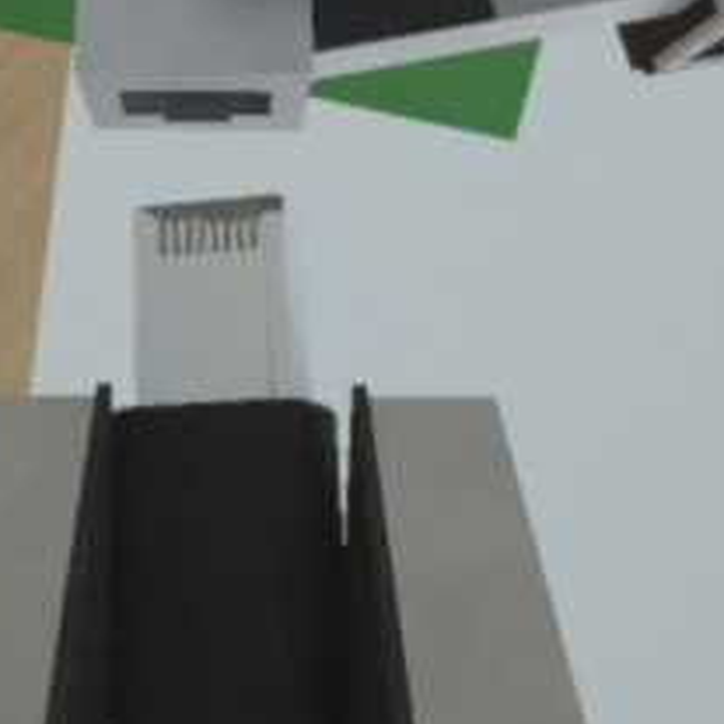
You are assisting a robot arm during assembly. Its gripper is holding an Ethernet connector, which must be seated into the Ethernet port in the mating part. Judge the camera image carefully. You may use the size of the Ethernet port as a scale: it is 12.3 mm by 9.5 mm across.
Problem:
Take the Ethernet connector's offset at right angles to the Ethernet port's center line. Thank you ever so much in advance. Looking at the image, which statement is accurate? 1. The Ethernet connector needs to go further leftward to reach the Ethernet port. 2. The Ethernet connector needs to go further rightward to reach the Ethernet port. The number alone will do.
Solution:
1

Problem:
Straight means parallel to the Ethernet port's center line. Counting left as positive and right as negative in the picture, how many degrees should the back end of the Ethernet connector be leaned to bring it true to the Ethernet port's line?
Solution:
2.3°

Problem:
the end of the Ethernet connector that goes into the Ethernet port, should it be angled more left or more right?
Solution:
right

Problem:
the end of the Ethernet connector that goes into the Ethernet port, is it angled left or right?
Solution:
left

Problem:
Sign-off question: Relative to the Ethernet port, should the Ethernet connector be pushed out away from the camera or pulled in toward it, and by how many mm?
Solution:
Out away from the camera, 4.5 mm
